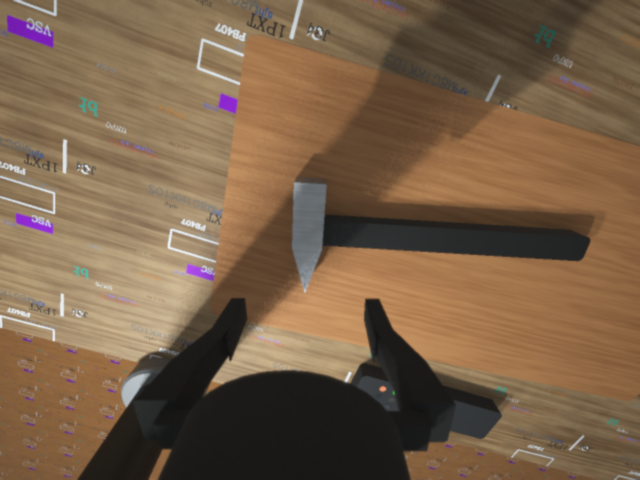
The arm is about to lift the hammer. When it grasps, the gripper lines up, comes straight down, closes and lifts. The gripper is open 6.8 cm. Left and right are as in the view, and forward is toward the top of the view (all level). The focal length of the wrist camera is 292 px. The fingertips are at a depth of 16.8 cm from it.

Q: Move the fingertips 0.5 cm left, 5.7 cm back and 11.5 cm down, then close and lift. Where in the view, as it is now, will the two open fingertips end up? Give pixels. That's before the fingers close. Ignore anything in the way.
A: (274, 289) and (341, 289)

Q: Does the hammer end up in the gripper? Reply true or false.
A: false
